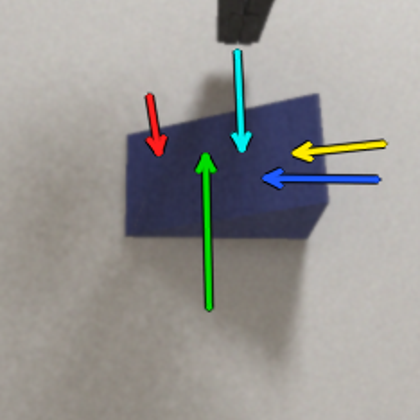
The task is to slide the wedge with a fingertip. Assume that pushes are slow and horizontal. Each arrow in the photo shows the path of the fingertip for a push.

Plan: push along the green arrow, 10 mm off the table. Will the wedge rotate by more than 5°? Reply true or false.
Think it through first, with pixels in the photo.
The push goes from (209, 308) to (205, 156).
In the photo, it goes mostly up.
The center of mass is at (244, 174). Projected to the push's height, it's at (243, 178).
The push's line passes left of the center of mass.
Pushing up, left of the center of mass, turns it clockwise.
Answer: true
